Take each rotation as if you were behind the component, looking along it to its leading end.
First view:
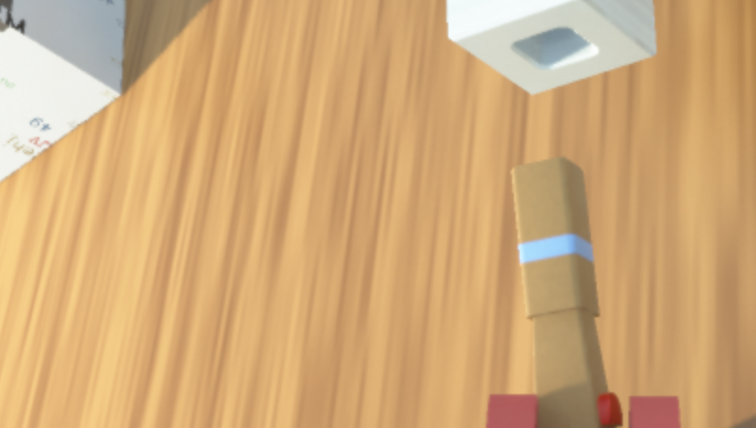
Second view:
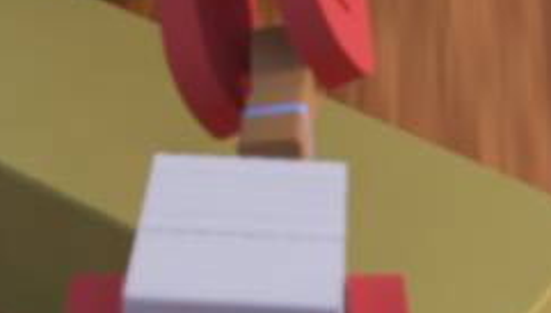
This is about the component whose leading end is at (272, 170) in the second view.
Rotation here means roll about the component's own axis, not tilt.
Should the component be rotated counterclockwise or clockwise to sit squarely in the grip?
clockwise
